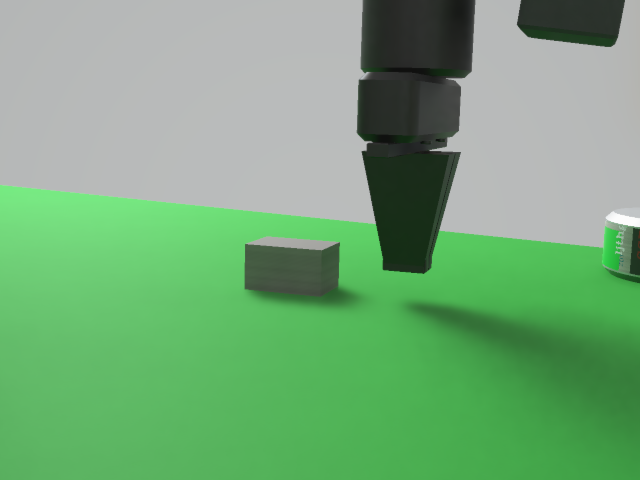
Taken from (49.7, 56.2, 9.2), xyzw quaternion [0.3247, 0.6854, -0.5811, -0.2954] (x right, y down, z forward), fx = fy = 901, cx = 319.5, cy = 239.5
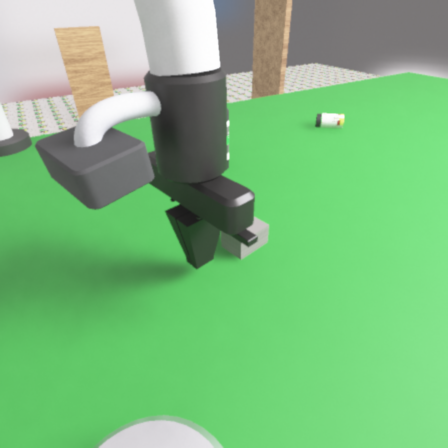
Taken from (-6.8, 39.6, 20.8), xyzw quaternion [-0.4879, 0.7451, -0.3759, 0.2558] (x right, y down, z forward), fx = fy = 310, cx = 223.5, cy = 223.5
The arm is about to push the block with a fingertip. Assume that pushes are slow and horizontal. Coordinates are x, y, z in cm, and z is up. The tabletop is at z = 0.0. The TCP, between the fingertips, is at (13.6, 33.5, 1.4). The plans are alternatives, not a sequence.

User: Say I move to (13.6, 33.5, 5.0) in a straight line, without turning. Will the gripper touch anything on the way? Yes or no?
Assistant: No

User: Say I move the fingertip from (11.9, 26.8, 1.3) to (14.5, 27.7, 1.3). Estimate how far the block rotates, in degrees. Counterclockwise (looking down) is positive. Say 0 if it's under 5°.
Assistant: 0

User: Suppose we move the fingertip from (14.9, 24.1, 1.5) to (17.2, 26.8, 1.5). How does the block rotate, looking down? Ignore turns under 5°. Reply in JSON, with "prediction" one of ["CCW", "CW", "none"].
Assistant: {"prediction": "CCW"}

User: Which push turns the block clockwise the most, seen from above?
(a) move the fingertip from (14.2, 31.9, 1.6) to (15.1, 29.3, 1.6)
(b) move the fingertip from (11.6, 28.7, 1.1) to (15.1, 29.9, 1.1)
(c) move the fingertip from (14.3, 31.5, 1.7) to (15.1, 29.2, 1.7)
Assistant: (b)

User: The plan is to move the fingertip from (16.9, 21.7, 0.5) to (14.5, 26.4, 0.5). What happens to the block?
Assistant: It slides, and turns clockwise by about 20° (seen from above).
